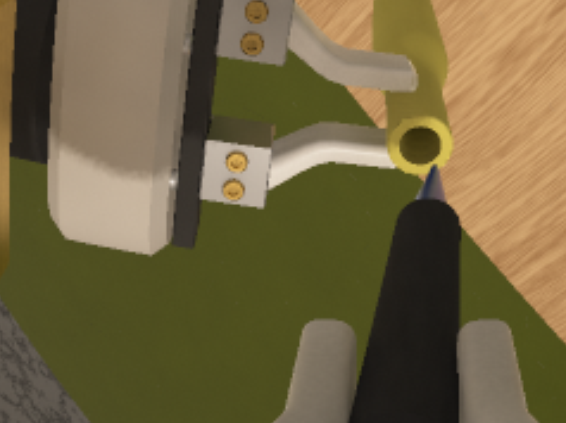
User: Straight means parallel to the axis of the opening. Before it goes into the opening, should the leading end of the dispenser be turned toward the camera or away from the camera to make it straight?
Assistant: toward

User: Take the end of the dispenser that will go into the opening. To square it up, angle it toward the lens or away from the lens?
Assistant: Toward the lens

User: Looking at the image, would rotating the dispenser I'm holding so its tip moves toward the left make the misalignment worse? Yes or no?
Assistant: No

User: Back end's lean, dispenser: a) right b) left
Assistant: b

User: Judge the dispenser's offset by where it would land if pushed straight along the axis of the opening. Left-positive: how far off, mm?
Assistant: -2.5 mm

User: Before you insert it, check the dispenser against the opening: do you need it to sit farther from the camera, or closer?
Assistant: Closer

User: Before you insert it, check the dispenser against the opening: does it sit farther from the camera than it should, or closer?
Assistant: Farther

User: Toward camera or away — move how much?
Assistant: 3.0 mm toward the camera.
